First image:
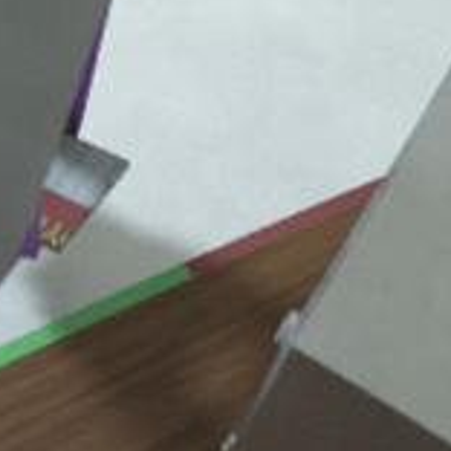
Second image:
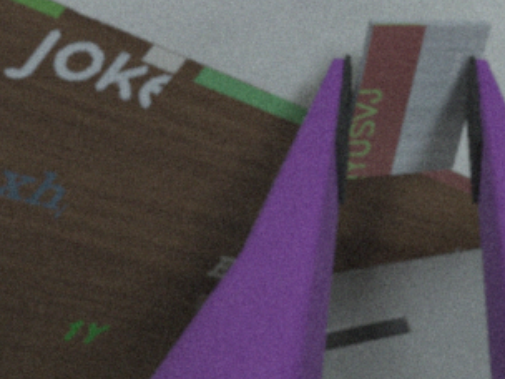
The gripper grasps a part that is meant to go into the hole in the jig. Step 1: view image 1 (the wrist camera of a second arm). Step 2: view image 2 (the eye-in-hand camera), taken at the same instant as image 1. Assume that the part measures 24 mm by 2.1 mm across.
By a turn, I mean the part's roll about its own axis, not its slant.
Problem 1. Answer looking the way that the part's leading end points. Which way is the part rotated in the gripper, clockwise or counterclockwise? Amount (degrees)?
24° counterclockwise

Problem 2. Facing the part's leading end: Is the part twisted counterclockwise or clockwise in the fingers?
Clockwise

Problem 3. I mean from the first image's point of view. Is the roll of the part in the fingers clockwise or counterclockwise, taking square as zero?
Clockwise

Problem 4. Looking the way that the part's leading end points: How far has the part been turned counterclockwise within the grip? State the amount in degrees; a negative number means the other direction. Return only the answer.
24
